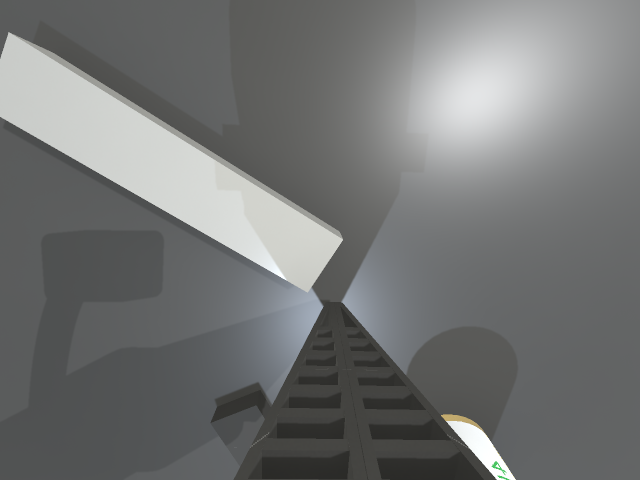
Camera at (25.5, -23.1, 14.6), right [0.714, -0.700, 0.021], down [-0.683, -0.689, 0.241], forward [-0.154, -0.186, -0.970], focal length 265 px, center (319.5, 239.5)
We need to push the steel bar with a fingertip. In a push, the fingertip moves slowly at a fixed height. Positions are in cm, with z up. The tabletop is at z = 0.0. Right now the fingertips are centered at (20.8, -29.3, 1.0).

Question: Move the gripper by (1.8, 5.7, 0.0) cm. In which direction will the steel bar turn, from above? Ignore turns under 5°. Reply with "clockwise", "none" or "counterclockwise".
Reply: counterclockwise
